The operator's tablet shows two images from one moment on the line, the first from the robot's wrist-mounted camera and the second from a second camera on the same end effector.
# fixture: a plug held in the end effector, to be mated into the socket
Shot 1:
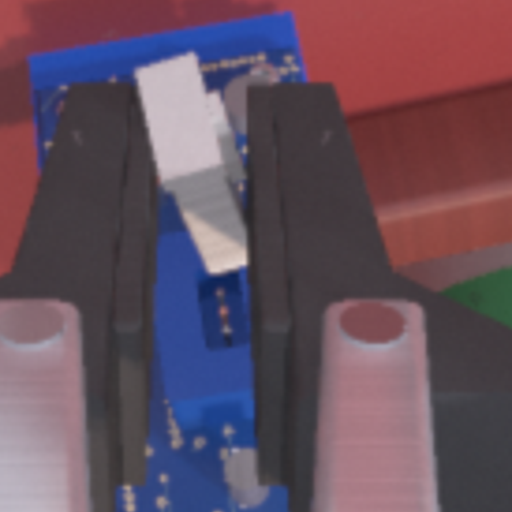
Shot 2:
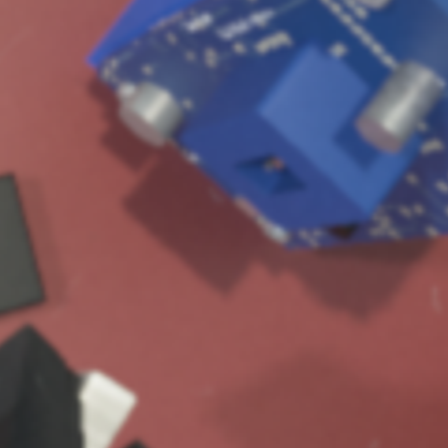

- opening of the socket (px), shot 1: (222, 306)
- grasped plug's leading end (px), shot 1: (222, 223)
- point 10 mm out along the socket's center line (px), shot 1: (214, 269)
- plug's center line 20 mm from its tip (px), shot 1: (180, 121)
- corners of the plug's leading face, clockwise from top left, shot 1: (188, 186), (235, 173), (258, 262), (209, 276)
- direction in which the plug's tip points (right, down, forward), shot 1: [0.20, 0.51, 0.84]
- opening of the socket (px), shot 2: (269, 176)
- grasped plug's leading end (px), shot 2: (104, 383)
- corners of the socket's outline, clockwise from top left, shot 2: (230, 164), (272, 153), (309, 188), (265, 196)
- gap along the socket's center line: 2.9 cm
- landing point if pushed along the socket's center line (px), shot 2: (274, 160)
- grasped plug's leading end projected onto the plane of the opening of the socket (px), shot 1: (242, 337)
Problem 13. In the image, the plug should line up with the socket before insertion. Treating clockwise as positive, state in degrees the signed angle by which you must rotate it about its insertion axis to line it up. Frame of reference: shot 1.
+4.2°
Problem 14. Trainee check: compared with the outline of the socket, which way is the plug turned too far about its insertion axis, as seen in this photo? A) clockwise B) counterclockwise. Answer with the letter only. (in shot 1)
B
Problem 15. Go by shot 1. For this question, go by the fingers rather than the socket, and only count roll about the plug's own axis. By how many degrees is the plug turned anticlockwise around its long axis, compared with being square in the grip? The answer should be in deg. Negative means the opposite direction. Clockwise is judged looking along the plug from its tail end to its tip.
12.2
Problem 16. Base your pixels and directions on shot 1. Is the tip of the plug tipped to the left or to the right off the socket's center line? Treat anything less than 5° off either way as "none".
right
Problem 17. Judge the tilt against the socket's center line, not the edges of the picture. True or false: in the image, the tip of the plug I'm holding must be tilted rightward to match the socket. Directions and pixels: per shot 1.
False
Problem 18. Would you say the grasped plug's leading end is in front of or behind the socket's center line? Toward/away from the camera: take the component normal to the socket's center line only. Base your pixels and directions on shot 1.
in front
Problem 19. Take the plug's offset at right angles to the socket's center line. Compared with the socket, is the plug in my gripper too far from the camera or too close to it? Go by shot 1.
It's too close to the camera.
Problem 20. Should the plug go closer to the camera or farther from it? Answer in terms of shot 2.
Farther
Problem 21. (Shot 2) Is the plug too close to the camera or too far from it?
Too close
